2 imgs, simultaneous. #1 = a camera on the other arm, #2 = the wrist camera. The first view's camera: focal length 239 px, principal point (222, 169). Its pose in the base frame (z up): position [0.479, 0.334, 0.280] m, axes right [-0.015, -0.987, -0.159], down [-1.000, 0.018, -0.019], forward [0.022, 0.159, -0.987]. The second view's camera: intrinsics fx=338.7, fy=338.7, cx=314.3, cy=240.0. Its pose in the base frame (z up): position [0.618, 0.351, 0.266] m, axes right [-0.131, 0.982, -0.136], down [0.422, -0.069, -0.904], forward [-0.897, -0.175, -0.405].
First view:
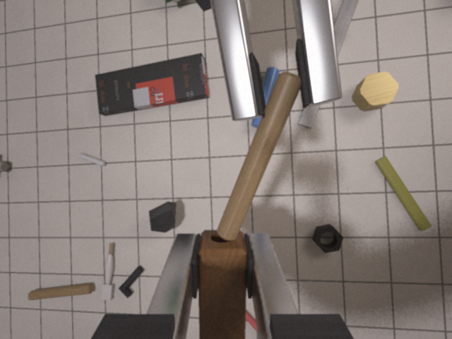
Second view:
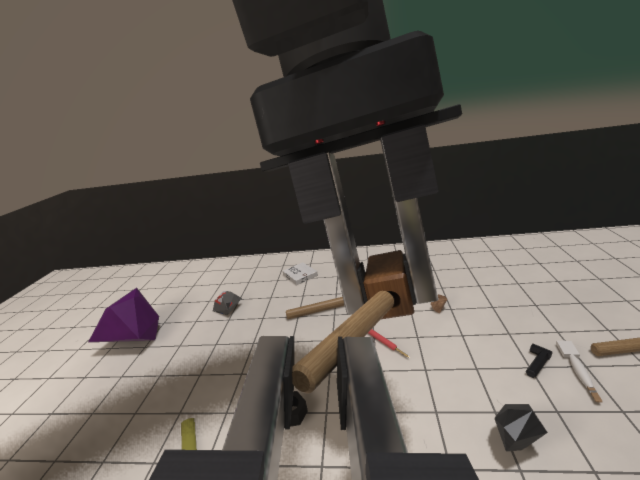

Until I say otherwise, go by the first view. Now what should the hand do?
Swing the held peg's rear end 19.9° left and 4.9° away from the camera, pivoting on its tip. Shift the held peg 0.003 m left and 0.002 m away from the camera. Then slide it straight in.
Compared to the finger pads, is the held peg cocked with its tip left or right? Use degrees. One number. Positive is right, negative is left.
-31.7
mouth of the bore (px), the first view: (221, 237)
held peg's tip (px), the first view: (225, 235)
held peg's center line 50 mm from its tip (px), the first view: (259, 153)
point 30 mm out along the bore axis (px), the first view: (221, 186)
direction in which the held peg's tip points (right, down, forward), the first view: [-0.34, 0.90, 0.26]
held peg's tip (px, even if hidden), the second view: (385, 299)
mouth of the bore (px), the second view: (390, 300)
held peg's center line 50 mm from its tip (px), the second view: (347, 335)
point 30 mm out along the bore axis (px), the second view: (390, 323)
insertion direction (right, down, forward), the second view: [0.20, -0.23, 0.95]
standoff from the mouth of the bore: 0.002 m
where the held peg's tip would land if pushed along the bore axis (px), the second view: (385, 297)
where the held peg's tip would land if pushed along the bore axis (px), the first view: (225, 239)
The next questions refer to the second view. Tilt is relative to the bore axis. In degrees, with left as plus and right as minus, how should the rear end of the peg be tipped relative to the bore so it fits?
-20.4°
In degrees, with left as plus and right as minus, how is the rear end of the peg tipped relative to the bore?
+20.4°
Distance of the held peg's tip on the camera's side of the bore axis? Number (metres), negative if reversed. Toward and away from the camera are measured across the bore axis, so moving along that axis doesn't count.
+0.002
